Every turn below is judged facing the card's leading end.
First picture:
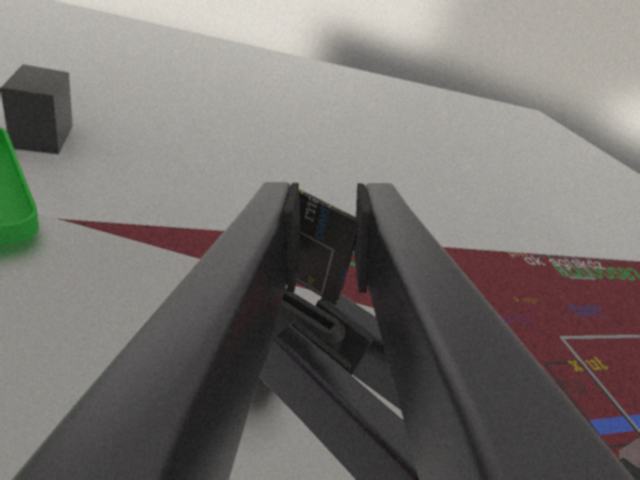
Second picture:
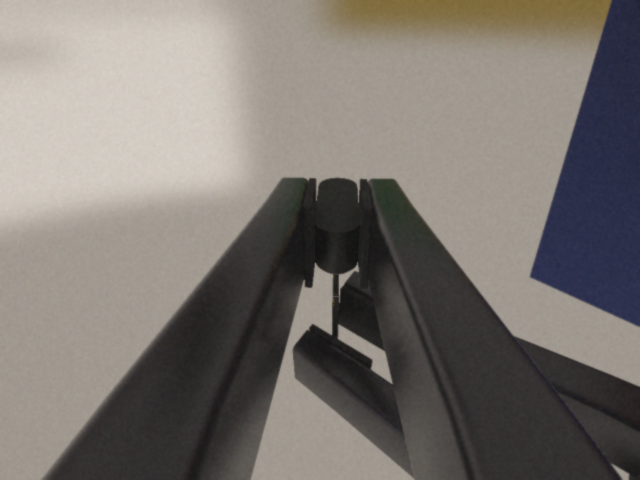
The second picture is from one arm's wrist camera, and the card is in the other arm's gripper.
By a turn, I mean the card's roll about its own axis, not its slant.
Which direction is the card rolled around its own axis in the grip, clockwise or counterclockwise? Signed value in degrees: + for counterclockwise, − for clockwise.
33
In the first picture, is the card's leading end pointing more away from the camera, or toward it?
away
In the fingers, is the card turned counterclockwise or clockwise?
counterclockwise
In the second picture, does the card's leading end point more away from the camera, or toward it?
toward
